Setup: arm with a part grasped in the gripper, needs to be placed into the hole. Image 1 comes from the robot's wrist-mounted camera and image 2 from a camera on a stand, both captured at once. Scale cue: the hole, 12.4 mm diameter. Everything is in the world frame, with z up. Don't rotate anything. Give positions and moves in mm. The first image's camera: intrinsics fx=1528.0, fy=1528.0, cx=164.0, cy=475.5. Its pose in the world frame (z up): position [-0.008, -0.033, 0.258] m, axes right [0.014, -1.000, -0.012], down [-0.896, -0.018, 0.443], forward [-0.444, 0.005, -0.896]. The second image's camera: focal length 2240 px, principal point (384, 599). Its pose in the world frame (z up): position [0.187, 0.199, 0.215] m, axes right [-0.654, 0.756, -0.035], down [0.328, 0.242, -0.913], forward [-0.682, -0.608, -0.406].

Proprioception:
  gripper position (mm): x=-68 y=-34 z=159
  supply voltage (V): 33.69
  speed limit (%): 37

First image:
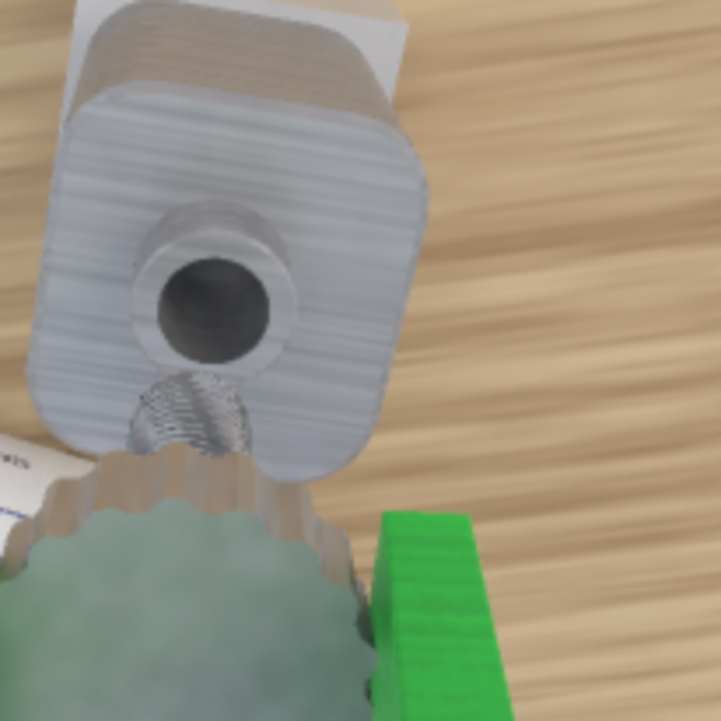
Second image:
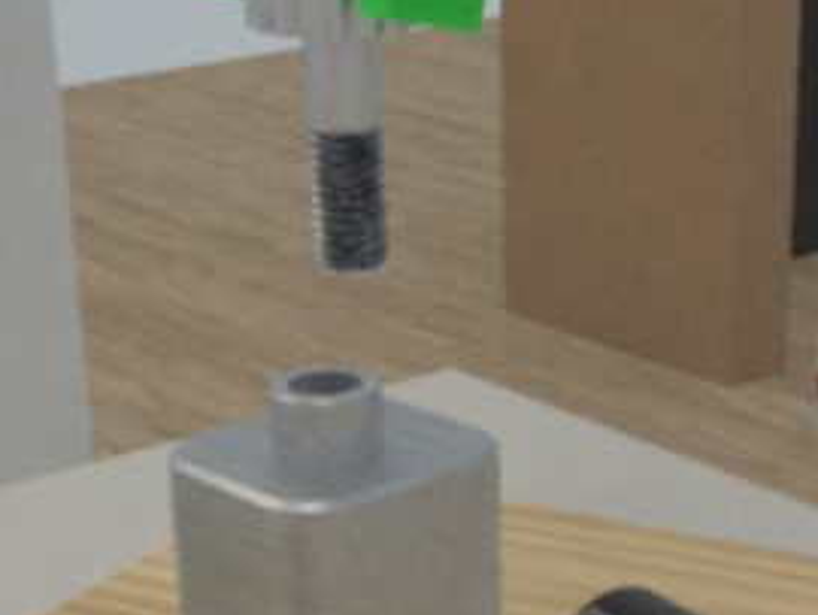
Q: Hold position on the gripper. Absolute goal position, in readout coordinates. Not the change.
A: x=-68 y=-34 z=159
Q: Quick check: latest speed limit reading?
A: 37%
